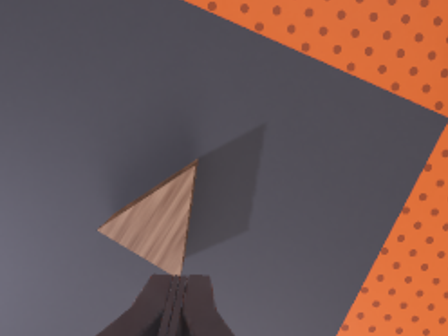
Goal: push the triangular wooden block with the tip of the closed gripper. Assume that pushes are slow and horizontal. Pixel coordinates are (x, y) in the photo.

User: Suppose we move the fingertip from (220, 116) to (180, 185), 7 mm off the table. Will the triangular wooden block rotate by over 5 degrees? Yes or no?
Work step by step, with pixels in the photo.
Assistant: In the photo, it goes mostly down.
The center of mass is at (161, 218). Projected to the push's height, it's at (163, 213).
The push's line passes through the center of mass.
Pushing down, through the center of mass, slides it with almost no turn.
Answer: No
